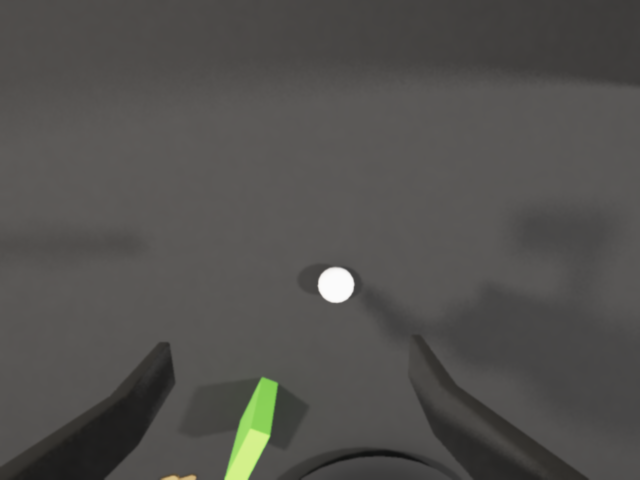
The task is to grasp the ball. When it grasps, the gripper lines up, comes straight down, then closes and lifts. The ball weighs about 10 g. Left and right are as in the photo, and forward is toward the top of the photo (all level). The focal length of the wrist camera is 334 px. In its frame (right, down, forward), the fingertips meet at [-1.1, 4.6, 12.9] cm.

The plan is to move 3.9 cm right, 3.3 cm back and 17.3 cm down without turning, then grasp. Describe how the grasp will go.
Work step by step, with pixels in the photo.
Open fingertips: [297, 279] and [396, 277]
Their height above the table: 1.7 cm
Way in: clear.
The fingers overlap it by 1.4 cm from their tips.
Width at the pads: 3.1 cm
Once gripped, the pads press on it about 10° from head-on.
Weight: about 10 g
Center of mass: [336, 284], 0.6 cm horizontally from the middle of where it's gripped
The pads can hold that.
Answer: It's held firmly, and lifts cleanly.

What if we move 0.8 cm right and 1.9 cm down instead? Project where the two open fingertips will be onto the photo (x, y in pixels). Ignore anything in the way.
[209, 337] and [415, 331]

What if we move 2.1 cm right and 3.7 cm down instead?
[245, 317] and [429, 312]
